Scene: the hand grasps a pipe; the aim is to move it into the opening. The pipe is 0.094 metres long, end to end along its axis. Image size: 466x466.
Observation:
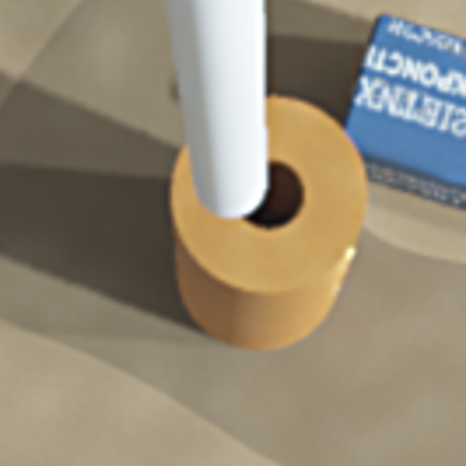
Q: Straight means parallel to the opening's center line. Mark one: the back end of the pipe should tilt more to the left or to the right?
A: right

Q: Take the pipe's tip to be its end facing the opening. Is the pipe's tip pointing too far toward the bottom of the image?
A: Yes

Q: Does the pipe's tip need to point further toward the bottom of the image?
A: No

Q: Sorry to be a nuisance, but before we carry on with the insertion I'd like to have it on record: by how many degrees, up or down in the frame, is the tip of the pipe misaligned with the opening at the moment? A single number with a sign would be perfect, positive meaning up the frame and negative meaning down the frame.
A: -2°

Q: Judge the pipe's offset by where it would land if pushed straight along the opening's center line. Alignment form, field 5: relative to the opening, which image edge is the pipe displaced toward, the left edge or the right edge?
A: Left edge
